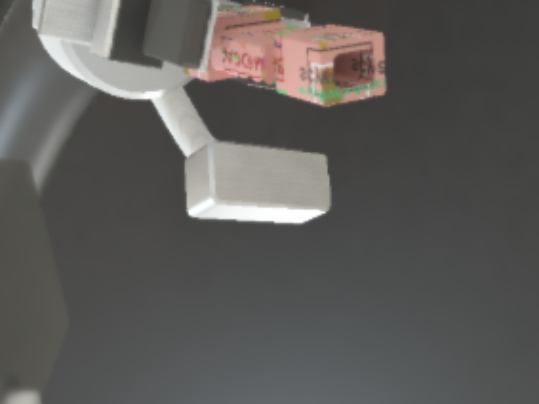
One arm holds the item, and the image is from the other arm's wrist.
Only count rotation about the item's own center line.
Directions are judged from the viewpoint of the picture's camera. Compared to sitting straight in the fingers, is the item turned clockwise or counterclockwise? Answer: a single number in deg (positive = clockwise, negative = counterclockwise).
-18
